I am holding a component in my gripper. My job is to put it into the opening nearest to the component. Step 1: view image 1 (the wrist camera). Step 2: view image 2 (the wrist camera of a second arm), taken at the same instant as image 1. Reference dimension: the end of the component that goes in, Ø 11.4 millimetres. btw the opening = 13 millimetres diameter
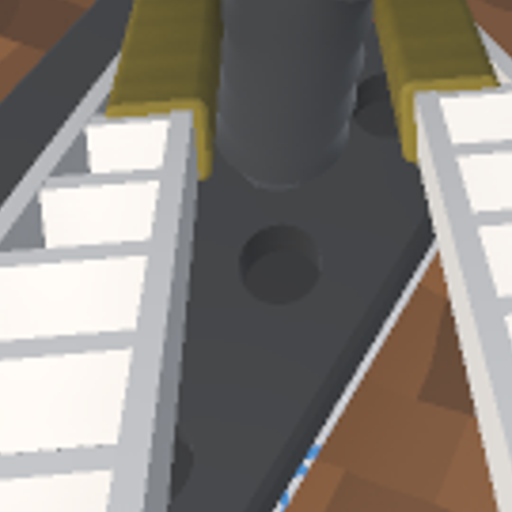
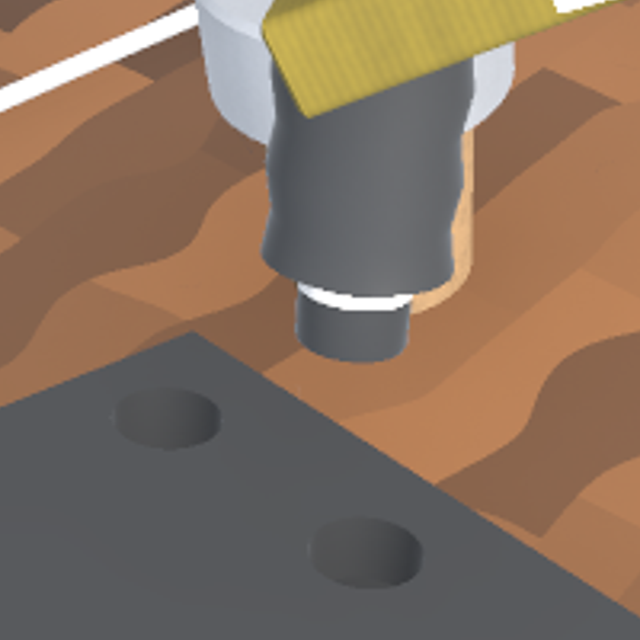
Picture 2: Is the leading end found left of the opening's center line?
Yes

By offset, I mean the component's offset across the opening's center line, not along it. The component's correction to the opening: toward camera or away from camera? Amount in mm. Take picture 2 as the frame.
Toward camera, 1 mm.

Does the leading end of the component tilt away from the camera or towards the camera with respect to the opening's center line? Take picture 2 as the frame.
Towards

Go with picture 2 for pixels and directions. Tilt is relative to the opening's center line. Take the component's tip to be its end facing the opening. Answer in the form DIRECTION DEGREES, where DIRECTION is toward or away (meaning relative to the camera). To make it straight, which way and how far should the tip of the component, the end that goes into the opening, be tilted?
away 7
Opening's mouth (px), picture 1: (280, 263)
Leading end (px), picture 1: (275, 156)
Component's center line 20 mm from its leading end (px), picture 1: (287, 75)
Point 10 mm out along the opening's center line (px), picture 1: (277, 232)
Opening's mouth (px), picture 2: (366, 552)
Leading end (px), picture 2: (351, 340)
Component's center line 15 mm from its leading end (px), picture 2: (363, 196)
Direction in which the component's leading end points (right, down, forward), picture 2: [-0.14, 0.83, 0.55]
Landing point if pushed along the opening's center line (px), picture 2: (335, 543)
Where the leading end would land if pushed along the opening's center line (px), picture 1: (284, 241)
